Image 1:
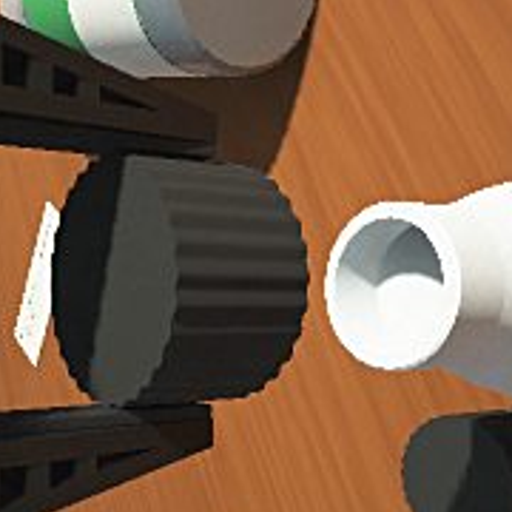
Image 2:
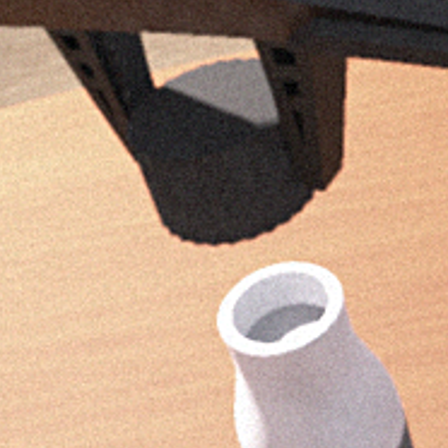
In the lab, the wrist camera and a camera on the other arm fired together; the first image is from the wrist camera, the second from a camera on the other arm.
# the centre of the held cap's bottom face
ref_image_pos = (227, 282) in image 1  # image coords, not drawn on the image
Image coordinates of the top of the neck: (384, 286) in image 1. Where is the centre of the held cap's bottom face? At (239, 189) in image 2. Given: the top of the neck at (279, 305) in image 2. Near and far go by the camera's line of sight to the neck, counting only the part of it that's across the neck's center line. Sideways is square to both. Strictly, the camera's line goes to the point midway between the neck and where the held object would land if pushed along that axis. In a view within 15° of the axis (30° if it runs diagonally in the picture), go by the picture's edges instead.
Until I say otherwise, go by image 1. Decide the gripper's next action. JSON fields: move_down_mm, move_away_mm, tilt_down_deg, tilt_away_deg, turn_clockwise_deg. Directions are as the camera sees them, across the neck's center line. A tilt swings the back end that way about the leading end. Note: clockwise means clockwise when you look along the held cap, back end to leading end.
{"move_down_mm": 0.2, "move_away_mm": 0.0, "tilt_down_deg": 0, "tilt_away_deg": 0, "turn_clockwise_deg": 0}
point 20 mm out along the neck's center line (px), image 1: (274, 284)
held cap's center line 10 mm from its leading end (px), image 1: (158, 281)
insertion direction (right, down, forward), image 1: [0.86, -0.01, 0.51]
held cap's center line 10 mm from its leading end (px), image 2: (223, 141)
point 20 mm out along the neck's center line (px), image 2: (251, 223)
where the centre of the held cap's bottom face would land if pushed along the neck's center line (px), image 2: (278, 305)
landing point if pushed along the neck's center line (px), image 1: (384, 285)

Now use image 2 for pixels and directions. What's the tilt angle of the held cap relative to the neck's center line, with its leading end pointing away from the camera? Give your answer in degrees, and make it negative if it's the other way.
0
